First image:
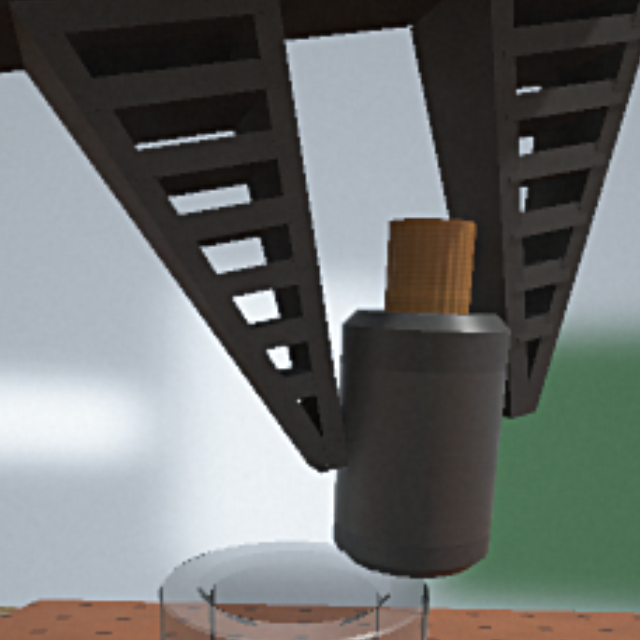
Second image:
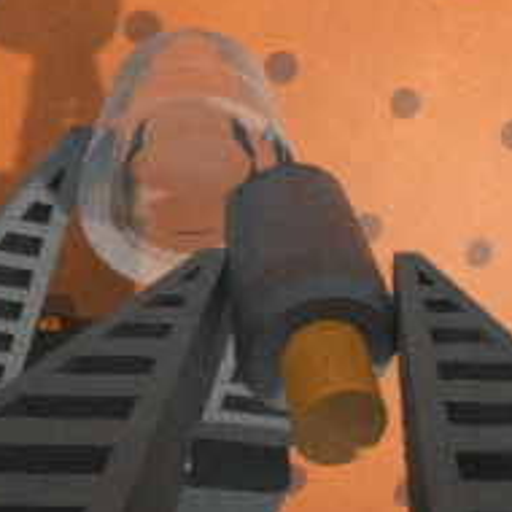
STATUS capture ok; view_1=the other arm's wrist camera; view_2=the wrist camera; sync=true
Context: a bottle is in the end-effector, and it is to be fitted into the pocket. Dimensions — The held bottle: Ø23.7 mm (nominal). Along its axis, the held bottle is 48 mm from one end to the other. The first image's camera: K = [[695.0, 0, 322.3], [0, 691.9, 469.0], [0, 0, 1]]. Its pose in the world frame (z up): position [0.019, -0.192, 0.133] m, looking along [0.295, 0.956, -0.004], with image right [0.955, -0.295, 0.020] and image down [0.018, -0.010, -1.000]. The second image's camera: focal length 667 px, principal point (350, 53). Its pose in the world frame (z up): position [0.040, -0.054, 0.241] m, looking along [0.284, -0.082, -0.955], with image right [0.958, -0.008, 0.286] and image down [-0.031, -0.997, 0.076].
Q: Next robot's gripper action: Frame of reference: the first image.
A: Move the bottle 17.2 mm to the left and 3.5 mm nearer to the camera. Then slide it straight in.
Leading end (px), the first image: (408, 552)
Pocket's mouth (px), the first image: (295, 582)
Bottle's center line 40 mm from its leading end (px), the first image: (427, 286)
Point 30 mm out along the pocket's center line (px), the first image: (298, 385)
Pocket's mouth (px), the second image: (191, 197)
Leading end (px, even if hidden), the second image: (286, 214)
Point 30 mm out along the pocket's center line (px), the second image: (191, 297)
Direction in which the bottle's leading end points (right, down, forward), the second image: [-0.22, -0.31, 0.92]
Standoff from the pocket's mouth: 4.2 mm
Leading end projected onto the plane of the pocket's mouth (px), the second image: (283, 203)
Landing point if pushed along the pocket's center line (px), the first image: (407, 578)
